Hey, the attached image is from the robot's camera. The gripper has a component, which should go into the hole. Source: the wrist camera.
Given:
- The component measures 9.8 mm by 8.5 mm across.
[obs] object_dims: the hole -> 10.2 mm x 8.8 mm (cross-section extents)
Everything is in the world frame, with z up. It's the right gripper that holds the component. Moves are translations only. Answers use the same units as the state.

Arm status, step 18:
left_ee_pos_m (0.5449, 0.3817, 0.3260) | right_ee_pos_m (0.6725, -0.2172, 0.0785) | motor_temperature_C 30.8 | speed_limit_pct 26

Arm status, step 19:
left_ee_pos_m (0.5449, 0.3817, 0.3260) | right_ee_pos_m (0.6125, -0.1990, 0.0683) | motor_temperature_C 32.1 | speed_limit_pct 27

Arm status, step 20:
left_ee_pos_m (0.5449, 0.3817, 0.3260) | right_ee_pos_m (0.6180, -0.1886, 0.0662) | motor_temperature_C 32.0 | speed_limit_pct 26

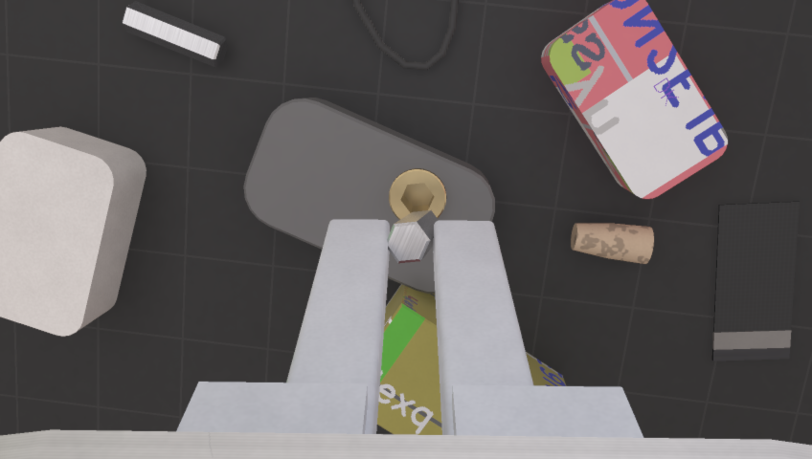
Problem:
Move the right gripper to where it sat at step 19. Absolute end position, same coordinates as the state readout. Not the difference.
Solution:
(0.6125, -0.1990, 0.0683)
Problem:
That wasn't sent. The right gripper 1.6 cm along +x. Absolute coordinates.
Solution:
(0.6340, -0.1886, 0.0662)
